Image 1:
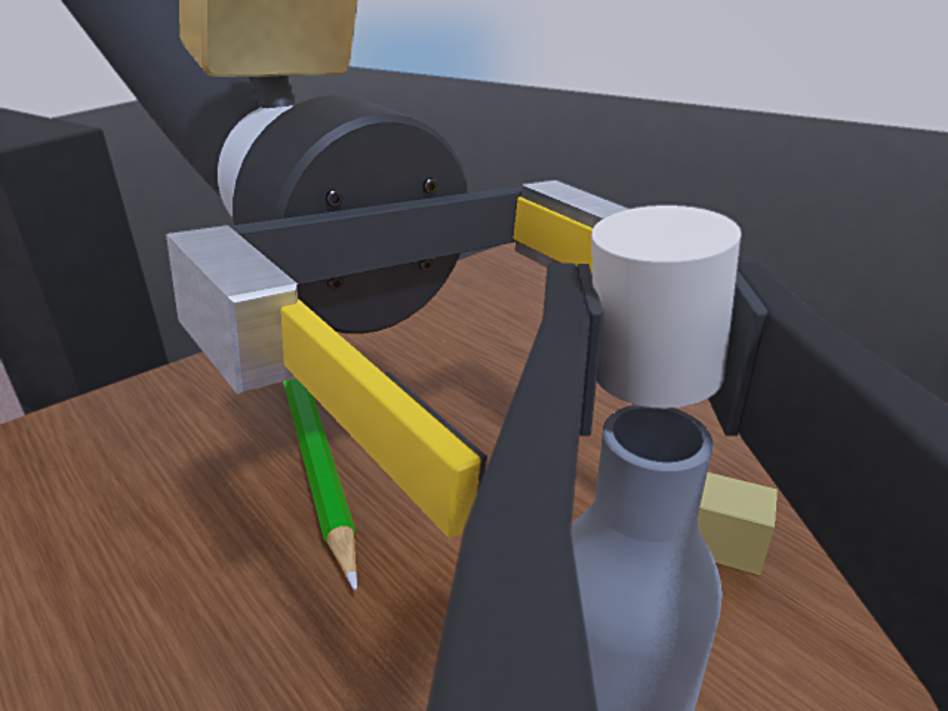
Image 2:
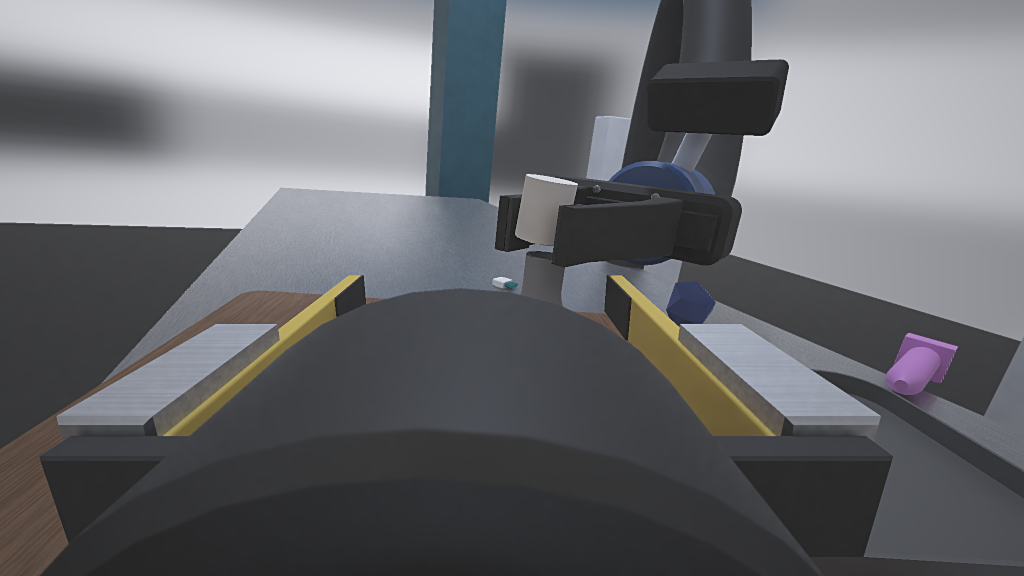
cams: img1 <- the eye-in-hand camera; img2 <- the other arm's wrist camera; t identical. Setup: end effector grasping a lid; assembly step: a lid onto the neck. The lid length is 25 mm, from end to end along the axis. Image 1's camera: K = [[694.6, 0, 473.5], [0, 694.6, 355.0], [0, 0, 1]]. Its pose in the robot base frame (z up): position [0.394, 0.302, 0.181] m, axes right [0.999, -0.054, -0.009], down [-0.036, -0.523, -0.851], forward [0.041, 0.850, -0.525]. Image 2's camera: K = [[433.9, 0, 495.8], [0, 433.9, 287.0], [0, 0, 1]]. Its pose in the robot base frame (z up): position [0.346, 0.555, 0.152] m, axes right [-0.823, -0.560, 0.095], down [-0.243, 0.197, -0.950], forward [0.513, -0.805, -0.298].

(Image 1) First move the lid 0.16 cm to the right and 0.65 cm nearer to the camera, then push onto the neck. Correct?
Not yet. Tilt the lid's rear end 5 degrees to the right, pivoting on its leading end. Then make that move, and slide it straight on.
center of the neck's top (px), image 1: [657, 433]
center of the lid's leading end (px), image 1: [657, 371]
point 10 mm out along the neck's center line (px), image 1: [665, 382]
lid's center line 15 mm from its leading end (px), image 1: [661, 289]
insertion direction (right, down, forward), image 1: [0.01, 0.85, 0.52]
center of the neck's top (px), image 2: [546, 255]
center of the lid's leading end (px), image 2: [539, 238]
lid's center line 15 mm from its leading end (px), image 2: [546, 203]
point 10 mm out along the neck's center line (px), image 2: [549, 232]
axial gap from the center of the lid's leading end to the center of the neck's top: 0.77 cm
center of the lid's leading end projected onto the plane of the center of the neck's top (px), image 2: [537, 256]
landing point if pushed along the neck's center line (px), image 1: [651, 409]
